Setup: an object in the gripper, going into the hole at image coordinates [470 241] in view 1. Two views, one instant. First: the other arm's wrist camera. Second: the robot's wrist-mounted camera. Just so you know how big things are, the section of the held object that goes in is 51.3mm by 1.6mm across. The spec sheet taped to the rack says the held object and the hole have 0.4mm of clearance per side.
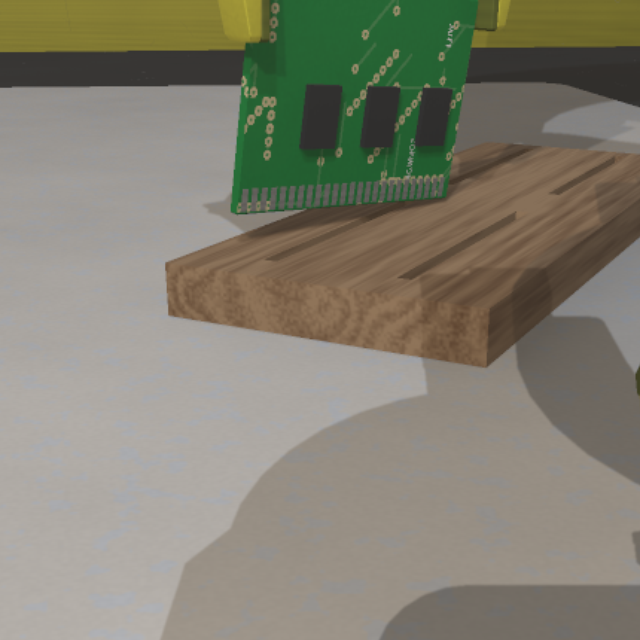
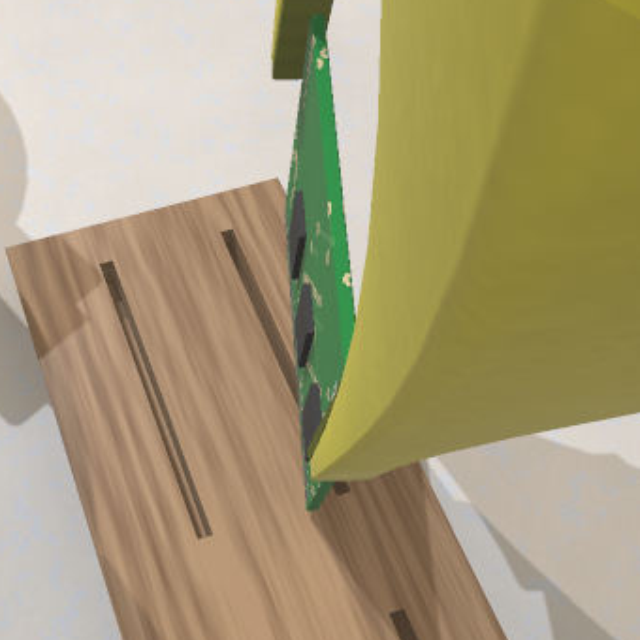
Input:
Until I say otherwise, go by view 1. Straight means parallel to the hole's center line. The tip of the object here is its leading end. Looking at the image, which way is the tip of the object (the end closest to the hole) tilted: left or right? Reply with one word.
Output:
left
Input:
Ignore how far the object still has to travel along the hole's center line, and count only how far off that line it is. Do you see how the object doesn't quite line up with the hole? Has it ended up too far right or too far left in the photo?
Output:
It's ended up too far left.
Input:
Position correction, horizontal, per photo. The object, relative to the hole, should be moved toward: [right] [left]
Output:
Right
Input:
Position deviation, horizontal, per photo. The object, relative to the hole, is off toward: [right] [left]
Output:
Left
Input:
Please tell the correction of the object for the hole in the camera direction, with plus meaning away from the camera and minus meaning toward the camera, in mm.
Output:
-12.2 mm
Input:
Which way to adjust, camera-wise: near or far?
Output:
Near.
